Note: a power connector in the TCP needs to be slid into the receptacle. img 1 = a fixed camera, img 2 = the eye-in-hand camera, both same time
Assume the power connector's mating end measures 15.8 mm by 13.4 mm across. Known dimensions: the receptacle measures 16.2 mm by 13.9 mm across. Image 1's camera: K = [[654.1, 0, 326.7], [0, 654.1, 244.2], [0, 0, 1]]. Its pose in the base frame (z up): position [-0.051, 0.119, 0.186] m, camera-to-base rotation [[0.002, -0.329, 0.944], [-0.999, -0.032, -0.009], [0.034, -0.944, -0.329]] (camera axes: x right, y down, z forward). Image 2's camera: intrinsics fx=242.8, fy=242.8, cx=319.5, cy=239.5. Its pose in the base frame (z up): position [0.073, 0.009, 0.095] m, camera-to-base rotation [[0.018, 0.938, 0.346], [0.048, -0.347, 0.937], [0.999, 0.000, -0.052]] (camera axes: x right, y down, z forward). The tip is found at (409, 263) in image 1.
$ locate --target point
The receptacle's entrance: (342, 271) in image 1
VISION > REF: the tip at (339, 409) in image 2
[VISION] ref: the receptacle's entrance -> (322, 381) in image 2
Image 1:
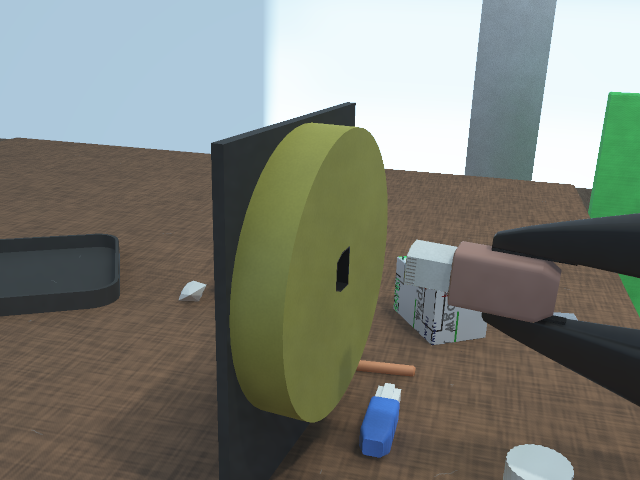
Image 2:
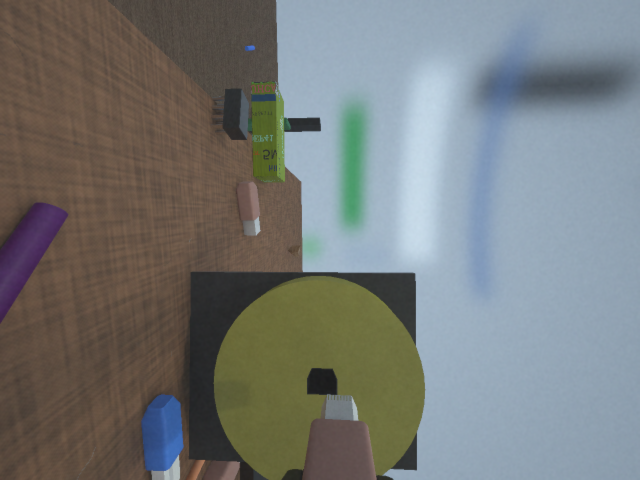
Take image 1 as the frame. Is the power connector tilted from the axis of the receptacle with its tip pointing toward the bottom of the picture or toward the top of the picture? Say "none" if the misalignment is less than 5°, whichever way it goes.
none

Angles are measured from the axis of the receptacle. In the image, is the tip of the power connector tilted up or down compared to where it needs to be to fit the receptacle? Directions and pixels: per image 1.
up

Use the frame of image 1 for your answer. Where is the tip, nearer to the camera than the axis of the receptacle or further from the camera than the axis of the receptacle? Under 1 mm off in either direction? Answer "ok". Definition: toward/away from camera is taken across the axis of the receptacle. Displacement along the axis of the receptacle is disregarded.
Nearer

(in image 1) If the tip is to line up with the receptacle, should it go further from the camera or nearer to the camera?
Further
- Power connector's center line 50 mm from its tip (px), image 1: (545, 290)
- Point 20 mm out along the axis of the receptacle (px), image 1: (390, 279)
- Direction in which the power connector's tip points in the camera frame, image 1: [-0.93, -0.18, 0.33]
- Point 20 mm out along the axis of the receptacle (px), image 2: (320, 404)
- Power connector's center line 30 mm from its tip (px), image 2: (339, 471)
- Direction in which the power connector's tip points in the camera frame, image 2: [0.08, 0.02, 1.00]
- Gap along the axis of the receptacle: 27.9 mm
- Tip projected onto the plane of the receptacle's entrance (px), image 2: (337, 376)
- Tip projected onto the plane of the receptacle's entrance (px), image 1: (341, 252)
